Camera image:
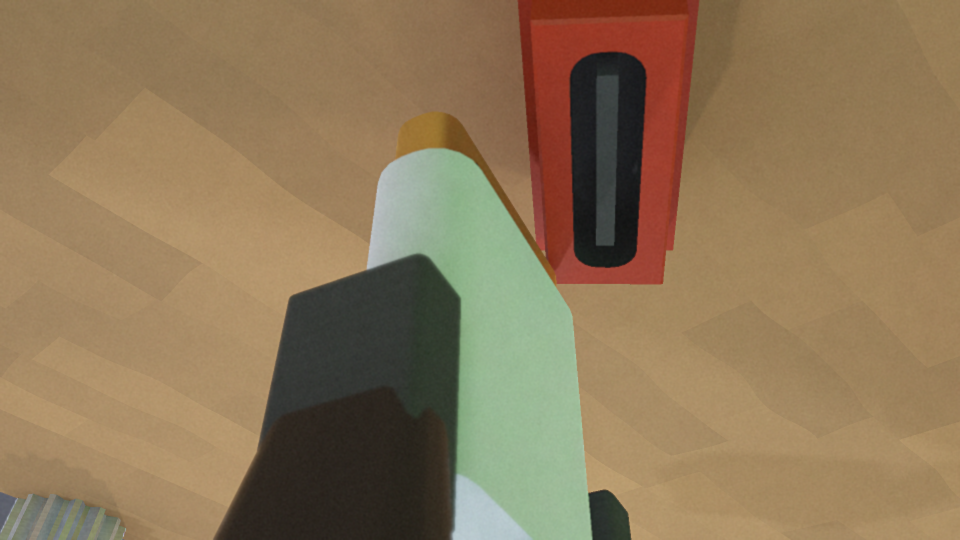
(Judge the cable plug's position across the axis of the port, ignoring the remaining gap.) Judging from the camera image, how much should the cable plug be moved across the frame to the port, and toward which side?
15 mm toward the right
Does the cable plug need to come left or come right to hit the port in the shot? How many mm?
Right, 15 mm
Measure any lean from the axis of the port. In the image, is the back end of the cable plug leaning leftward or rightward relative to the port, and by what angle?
Rightward, 4.9°
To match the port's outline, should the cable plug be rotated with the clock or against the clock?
with
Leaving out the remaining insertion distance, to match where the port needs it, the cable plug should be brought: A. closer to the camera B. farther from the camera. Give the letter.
A
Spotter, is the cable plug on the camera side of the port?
No
